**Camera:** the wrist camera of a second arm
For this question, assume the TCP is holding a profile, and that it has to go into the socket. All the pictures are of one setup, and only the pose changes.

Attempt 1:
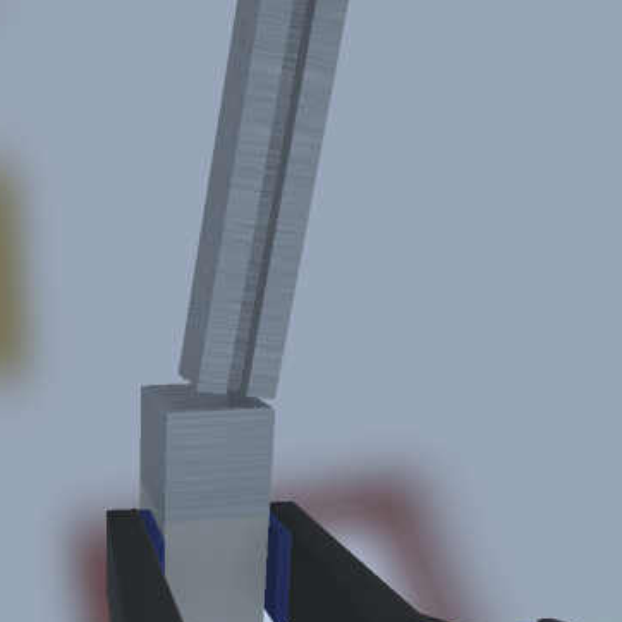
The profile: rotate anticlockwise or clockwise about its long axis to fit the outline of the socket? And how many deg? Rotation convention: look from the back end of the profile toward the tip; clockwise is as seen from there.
Anticlockwise, 3°
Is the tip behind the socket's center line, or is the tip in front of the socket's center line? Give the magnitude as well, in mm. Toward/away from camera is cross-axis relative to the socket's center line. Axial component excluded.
Behind, 1.2 mm

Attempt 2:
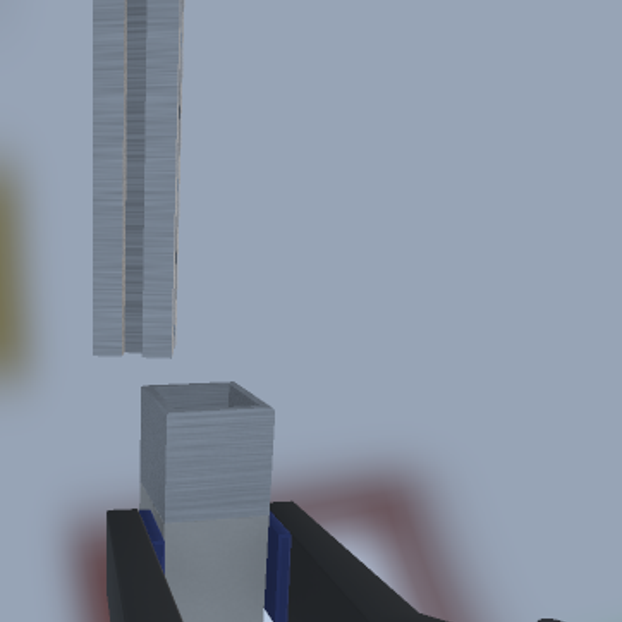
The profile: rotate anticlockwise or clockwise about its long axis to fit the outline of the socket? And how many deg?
Anticlockwise, 19°
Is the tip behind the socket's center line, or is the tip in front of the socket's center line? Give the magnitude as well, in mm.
Behind, 4.7 mm

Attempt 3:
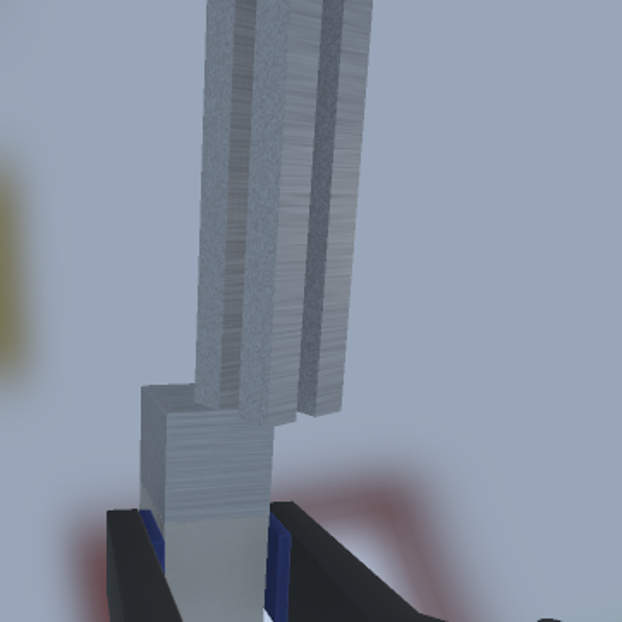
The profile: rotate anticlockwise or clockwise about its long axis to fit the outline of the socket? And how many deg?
Clockwise, 23°
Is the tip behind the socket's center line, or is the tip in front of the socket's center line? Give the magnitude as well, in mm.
In front, 28.4 mm

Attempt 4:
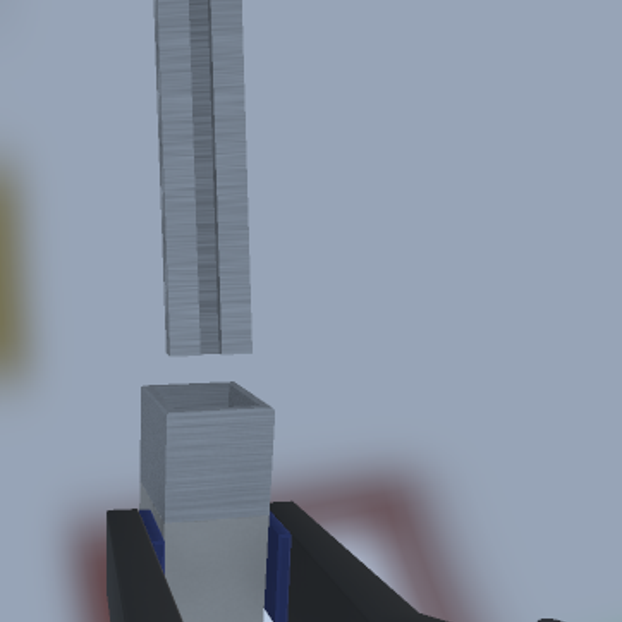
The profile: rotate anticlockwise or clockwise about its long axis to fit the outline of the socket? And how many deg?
Anticlockwise, 12°
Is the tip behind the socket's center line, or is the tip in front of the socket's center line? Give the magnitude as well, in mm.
Behind, 2.1 mm

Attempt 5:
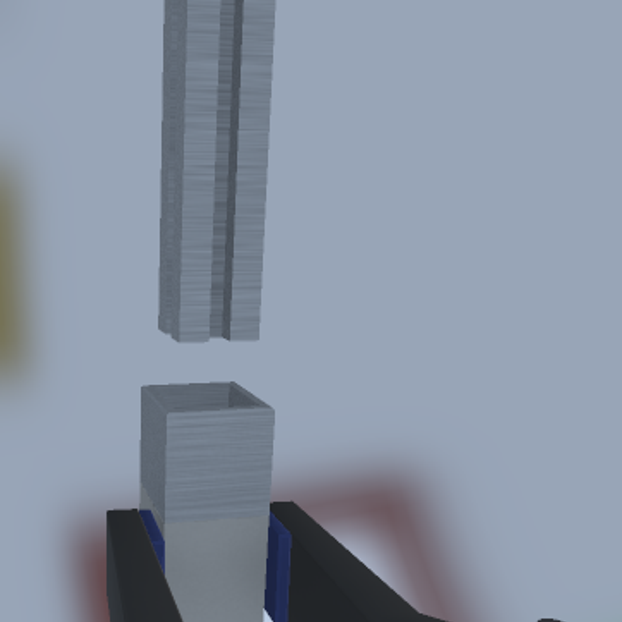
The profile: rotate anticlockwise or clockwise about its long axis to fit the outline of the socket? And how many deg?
0°
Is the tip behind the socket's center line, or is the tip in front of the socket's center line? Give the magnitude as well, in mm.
0.0 mm

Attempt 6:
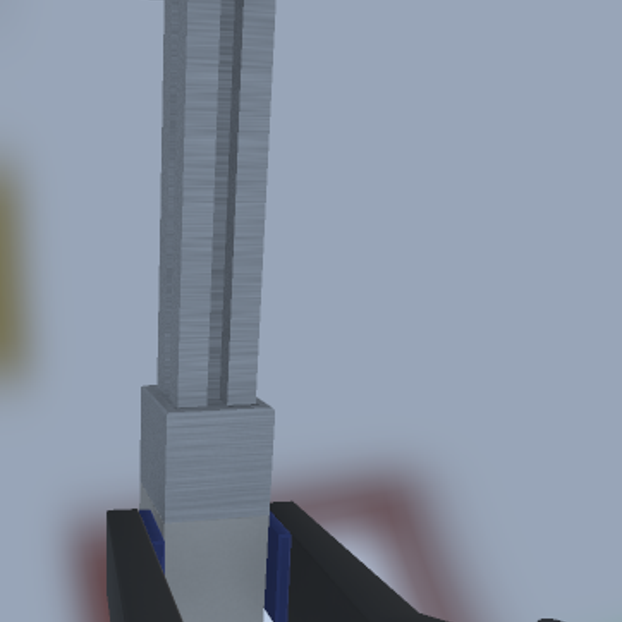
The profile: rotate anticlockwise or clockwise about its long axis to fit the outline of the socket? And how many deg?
0°
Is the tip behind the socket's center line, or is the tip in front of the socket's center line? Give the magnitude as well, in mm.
0.0 mm

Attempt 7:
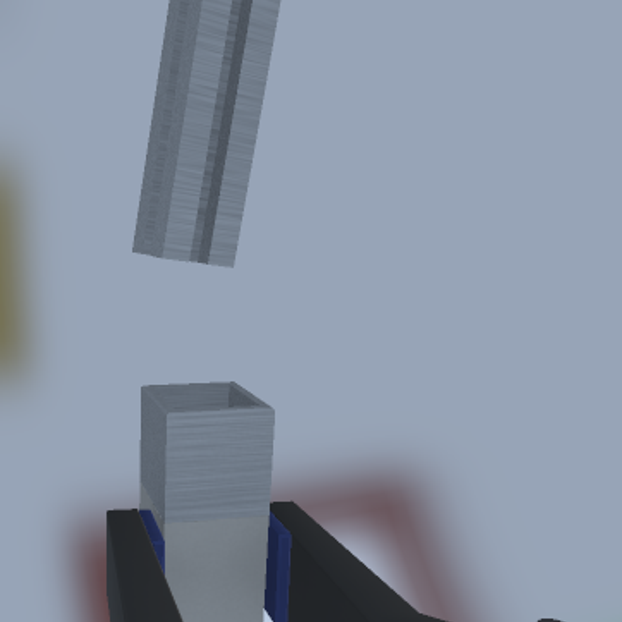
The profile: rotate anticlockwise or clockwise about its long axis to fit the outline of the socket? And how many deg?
Clockwise, 9°
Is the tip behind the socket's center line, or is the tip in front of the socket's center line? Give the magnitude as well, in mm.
Behind, 6.0 mm

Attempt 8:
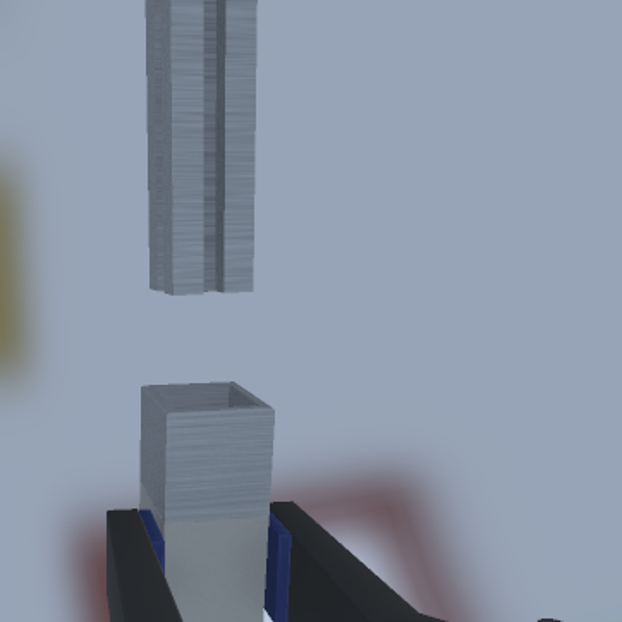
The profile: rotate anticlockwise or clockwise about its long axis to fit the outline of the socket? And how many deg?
Clockwise, 2°
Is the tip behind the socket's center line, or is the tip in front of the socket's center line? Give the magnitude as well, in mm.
In front, 0.5 mm
